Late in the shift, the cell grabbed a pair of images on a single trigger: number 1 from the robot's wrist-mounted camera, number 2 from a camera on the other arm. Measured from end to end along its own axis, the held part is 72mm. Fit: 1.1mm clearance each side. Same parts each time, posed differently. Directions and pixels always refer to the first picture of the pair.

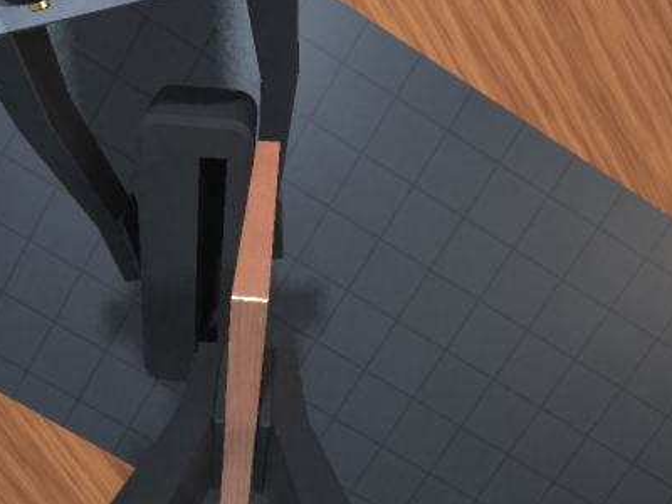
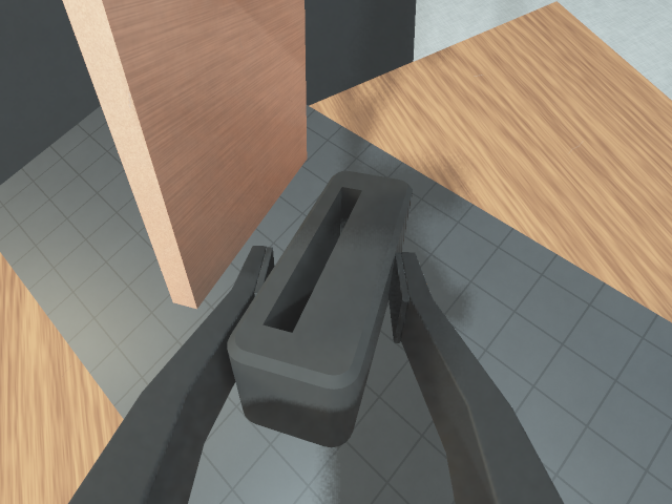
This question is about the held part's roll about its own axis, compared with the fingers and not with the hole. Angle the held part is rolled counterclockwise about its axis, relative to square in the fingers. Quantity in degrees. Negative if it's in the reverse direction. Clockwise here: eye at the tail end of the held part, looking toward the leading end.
0.0
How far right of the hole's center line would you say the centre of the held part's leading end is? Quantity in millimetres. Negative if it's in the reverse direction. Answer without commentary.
13.8
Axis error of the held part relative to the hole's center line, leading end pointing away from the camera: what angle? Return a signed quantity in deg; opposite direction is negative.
1.2

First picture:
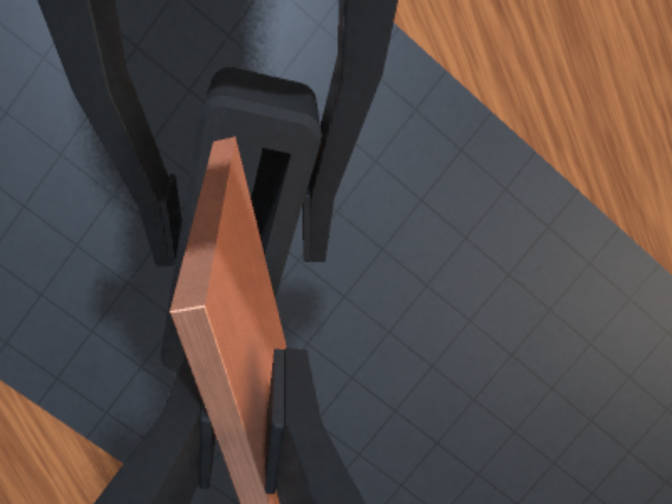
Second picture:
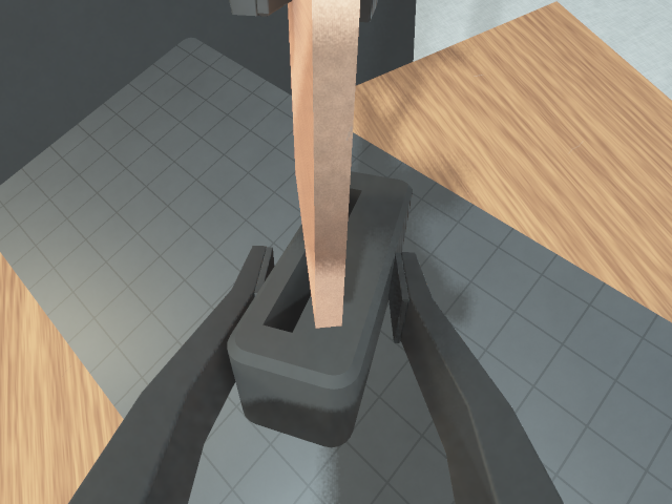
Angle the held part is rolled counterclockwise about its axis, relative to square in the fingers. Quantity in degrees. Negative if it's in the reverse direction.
16.4
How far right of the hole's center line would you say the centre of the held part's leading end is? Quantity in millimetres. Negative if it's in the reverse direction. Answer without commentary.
1.2
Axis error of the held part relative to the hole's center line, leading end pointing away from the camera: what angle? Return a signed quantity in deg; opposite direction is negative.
0.0

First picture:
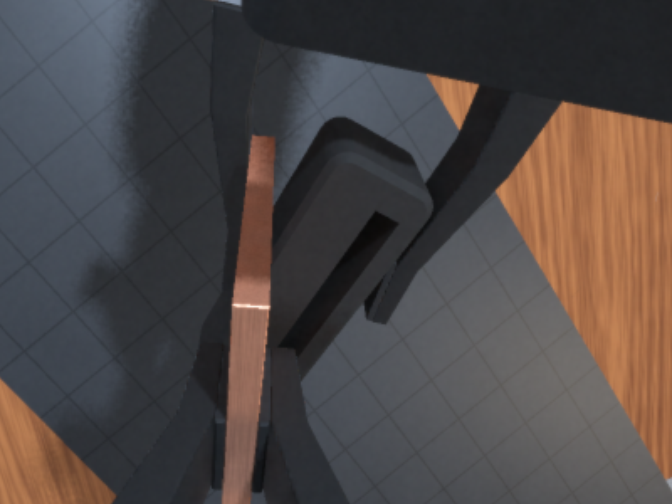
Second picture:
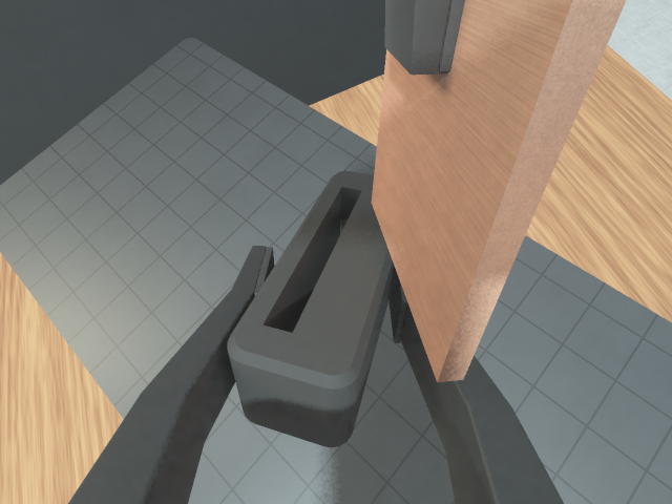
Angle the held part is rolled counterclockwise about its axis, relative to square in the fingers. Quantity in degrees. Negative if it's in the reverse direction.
0.0
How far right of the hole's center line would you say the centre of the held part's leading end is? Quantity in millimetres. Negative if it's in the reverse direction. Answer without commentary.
-17.7
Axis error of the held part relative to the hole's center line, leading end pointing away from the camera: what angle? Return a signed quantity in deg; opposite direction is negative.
0.0
